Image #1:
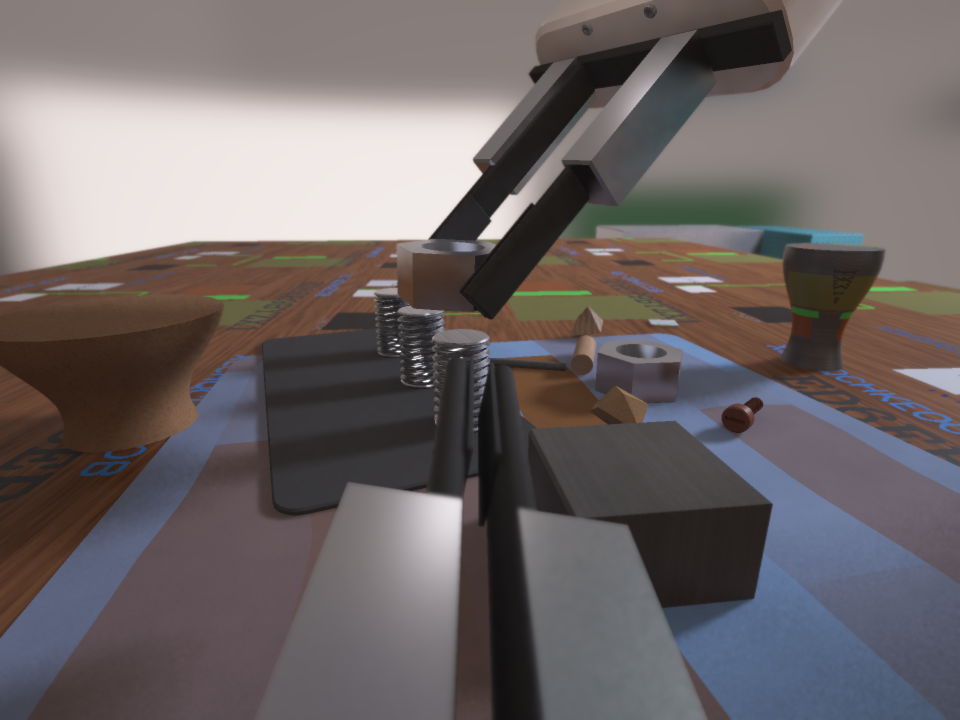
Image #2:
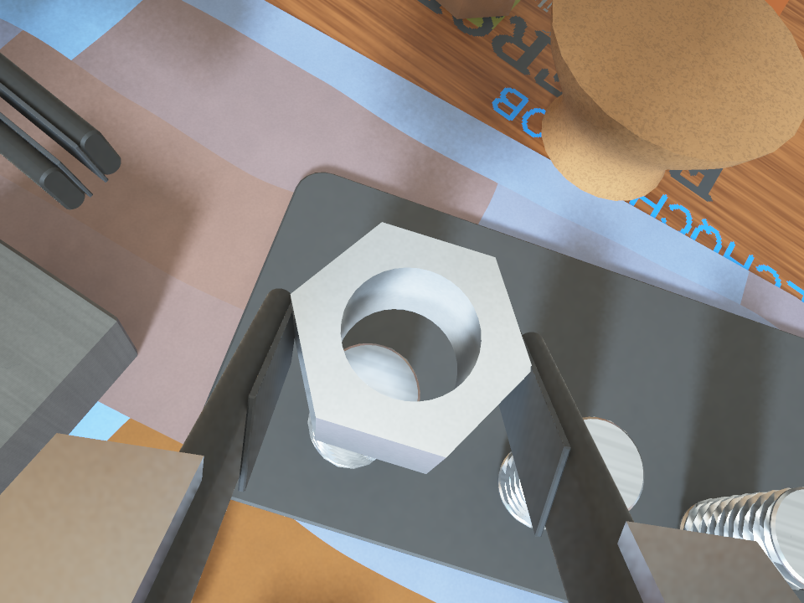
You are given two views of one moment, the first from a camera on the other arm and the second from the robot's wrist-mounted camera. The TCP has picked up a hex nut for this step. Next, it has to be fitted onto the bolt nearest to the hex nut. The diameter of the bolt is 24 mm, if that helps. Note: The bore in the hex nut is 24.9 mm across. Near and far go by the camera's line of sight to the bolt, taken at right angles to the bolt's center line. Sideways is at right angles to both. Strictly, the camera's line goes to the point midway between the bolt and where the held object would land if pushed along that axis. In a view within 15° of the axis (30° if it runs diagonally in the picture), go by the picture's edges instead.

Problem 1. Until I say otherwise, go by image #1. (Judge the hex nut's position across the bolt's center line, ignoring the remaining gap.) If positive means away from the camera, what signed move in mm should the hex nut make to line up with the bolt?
-1.7 mm
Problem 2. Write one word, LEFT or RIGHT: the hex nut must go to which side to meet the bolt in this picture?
RIGHT
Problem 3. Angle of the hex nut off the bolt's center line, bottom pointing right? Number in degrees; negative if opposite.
-2
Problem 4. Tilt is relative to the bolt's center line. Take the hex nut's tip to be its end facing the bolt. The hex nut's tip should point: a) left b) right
b
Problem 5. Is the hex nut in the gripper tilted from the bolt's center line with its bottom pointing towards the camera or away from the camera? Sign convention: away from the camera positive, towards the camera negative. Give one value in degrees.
3
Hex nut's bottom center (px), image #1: (451, 298)
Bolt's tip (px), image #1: (460, 335)
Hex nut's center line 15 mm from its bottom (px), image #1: (452, 260)
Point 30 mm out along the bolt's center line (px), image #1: (460, 261)
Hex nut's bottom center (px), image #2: (397, 365)
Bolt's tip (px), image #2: (370, 391)
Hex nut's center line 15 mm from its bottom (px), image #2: (407, 341)
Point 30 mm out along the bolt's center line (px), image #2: (394, 350)
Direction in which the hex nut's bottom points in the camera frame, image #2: [-0.13, 0.38, 0.92]
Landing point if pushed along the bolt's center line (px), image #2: (385, 384)
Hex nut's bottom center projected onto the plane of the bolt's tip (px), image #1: (452, 334)
